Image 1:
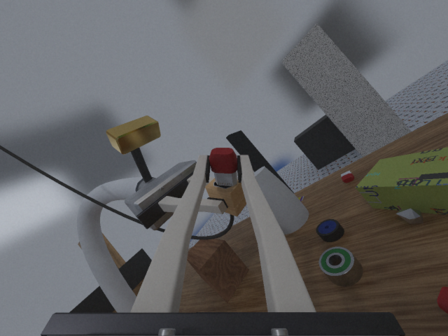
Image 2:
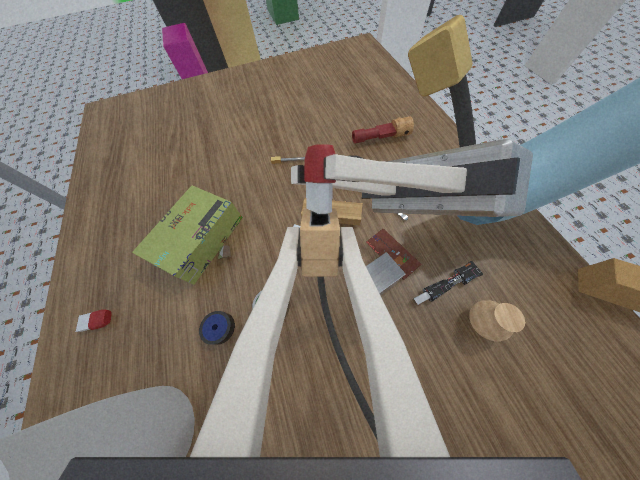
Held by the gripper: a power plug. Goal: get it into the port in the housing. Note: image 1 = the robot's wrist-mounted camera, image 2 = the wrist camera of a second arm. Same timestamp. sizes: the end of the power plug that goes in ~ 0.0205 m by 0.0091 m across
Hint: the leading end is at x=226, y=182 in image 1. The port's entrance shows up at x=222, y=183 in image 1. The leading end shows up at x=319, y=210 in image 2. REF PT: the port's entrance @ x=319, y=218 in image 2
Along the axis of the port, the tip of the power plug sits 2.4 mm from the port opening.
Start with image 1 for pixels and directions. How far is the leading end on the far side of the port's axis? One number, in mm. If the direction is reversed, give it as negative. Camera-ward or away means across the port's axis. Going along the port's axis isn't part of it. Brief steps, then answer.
Image 1: leading end at x=226, y=182, port at x=222, y=183
Image 2: leading end at x=319, y=210, port at x=319, y=218
Let g be the gap along the axis, d the offset away from image 1's camera, and s the offset to the right in image 1
s ≈ 3.6 mm
In image 1 it looks 0.0 mm out along the axis: 0.83 g + 0.55 d - 0.01 s = 0.0
In image 2 it looks 4.2 mm out along the axis: 0.92 g - 0.28 d + 0.26 s = 4.2
Solving: g = 2.4 mm, d = -3.6 mm
Answer: -3.6
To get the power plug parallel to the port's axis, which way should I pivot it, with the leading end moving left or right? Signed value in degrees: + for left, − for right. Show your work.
Leading end at x=226, y=182
30 mm back along its center line: x=222, y=156
If it were straight, that would be at x=217, y=154
The difference has a component of 4.7 px right
At about 1.18 px/mm, that's 4.7 / 1.18 = 4.0 mm
Its tail end leans asin(4.0 / 30) = 8° that way, so its leading end points left
Answer: -8
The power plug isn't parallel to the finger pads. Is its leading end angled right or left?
right
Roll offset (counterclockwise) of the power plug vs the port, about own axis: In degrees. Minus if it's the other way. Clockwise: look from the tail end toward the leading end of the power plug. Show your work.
Across its leading end, its midline runs from x=216, y=181 to x=236, y=183
Matched to the port, that would run from x=217, y=179 to x=235, y=186
So it's rolled about 23° counterclockwise
Answer: 23
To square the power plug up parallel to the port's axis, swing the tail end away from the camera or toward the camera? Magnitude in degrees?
away, 9°
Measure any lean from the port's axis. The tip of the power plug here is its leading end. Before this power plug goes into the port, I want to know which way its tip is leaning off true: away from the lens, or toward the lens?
Away from the lens
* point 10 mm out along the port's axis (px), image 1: x=219, y=175
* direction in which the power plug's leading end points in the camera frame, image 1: [0.11, 0.80, 0.60]
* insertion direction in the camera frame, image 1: [0.27, 0.84, 0.47]
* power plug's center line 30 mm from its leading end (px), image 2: x=320, y=156
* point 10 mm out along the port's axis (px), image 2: x=319, y=201
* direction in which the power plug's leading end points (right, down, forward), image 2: [-0.01, 0.96, 0.29]
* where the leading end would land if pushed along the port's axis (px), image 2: x=319, y=214
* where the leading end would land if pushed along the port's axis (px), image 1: x=226, y=184
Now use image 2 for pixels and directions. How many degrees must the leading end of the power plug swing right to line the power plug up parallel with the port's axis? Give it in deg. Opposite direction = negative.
1
